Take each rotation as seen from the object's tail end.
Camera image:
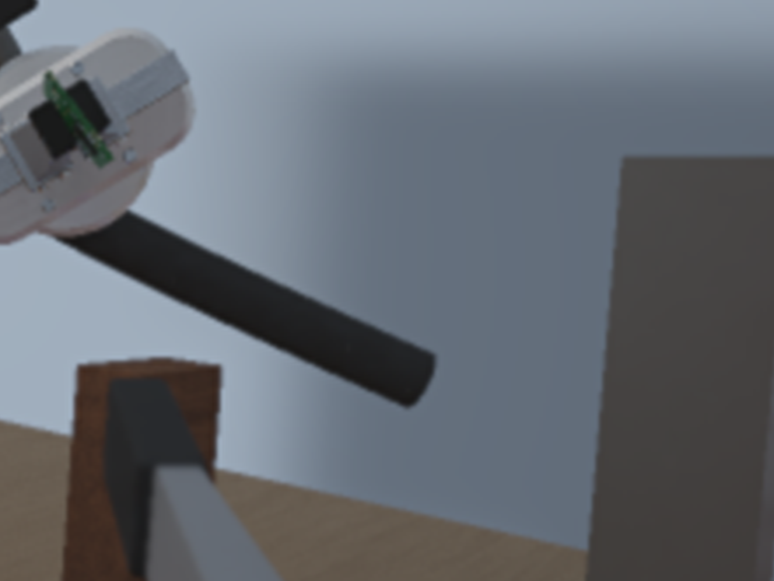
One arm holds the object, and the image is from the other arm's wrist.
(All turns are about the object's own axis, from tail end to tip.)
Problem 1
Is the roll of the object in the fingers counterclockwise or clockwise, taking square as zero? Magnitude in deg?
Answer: Clockwise, 6 degrees
